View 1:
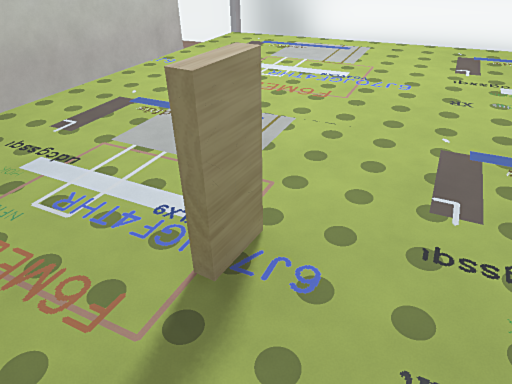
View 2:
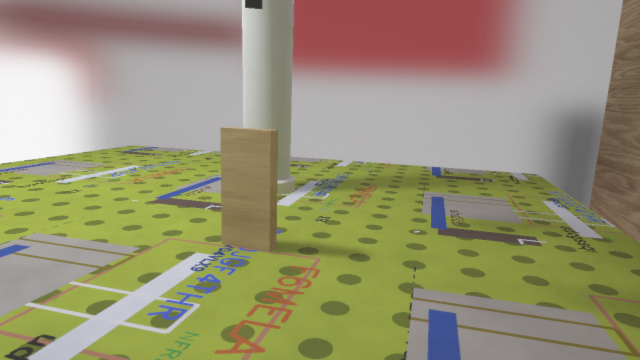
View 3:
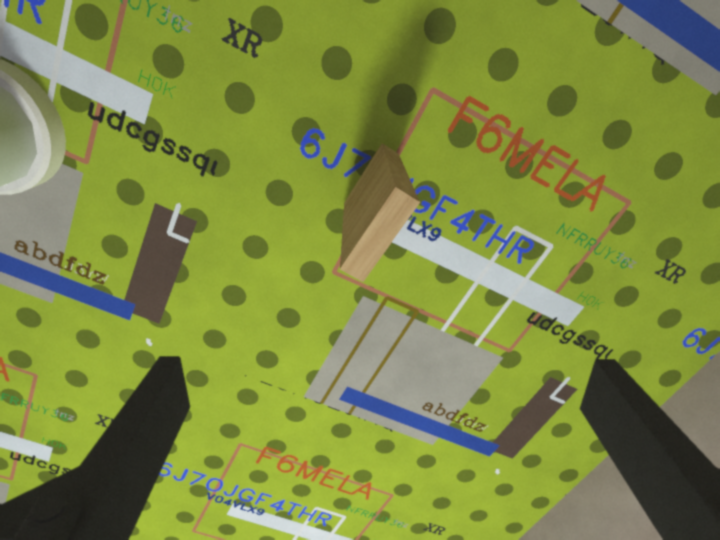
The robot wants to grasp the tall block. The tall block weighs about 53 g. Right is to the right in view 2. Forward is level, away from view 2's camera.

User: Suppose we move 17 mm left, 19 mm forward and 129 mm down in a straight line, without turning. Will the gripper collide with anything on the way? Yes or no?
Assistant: No
